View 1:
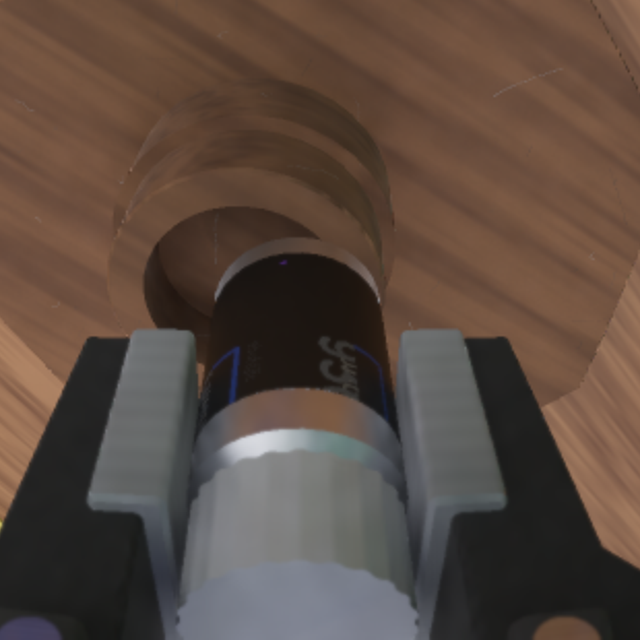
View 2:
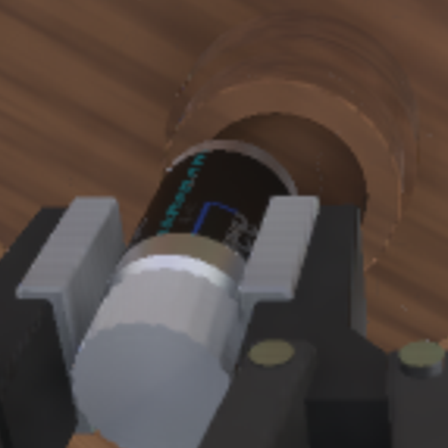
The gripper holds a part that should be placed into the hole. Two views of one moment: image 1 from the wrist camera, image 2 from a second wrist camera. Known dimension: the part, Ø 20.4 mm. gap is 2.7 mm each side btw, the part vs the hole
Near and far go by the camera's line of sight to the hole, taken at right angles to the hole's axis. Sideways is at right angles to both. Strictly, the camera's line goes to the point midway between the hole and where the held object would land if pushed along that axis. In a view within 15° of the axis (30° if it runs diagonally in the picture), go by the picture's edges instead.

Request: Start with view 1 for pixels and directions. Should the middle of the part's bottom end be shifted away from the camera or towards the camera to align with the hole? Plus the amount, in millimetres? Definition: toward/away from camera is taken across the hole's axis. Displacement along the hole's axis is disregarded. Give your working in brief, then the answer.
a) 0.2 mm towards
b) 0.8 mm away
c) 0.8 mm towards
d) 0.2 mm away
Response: View 1: leading end at (297,300), hole at (243,296)
View 2: leading end at (232,197), hole at (279,194)
Let g be the gap along the axis, d the offset away from view 1's camera, and s the offset to the right in view 1
s ≈ 6.8 mm
In view 1 it looks -0.7 mm out along the axis: 0.57 g + 0.82 d - 0.05 s = -0.7
In view 2 it looks 2.2 mm out along the axis: 0.45 g - 0.87 d + 0.19 s = 2.2
Solving: g = 0.5 mm, d = -0.8 mm
Final answer: b
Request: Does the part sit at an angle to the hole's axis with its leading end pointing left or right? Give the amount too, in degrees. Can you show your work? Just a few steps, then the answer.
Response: Leading end at (297,300)
30 mm back along its center line: (297,469)
If it were straight, that would be at (284,472)
The difference has a component of 12.6 px right
At about 10.35 px/mm, that's 12.6 / 10.35 = 1.2 mm
Its back end leans asin(1.2 / 30) = 2° that way, so its leading end points left
Final answer: 2 degrees left
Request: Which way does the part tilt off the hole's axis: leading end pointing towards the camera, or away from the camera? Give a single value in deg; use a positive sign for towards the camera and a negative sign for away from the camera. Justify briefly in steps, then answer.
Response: If it were straight, the part would be seen about 35° from end-on
It's seen about 34° from end-on
Its back end leans 35 - 34 = 1° towards the camera, so its leading end points away from the camera
Final answer: -1
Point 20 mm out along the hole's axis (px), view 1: (225,400)
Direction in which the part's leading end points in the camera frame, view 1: [0.00, -0.39, 0.92]
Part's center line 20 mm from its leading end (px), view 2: (204,265)
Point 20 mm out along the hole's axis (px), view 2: (260,260)
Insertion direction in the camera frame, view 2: [-0.04, -0.48, 0.88]
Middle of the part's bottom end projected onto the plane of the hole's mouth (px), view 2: (233,195)
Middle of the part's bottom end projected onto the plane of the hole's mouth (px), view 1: (297,297)
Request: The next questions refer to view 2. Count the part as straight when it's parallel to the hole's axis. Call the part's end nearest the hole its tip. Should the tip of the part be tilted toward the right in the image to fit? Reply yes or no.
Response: no
